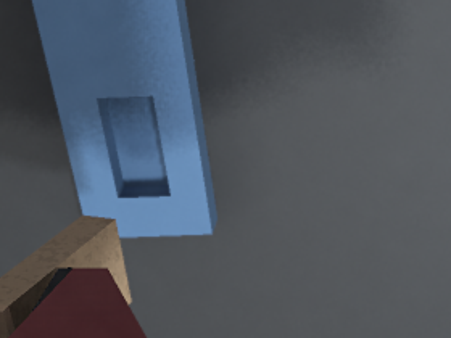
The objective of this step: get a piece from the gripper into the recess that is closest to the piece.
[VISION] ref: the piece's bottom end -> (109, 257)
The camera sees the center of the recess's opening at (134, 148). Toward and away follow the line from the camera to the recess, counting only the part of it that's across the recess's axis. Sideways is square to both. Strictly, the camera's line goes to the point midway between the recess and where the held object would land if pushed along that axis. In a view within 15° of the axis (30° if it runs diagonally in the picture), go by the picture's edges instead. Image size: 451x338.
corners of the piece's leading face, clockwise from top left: (89, 217), (114, 220), (129, 296), (104, 292)
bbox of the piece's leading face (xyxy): [89, 217, 129, 296]
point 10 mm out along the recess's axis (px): (122, 169)
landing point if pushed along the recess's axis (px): (147, 185)
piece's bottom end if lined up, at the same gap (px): (93, 216)
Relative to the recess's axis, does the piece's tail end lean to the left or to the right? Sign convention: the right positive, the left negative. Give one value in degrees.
-13
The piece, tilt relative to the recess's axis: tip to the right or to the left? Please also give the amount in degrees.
right, 13°
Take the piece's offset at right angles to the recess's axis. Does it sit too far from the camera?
Yes.
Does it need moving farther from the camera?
No.
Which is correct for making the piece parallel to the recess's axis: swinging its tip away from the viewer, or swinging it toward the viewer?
away
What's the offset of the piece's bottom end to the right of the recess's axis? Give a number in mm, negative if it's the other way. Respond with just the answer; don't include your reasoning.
5.2
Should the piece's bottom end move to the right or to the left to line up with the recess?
left
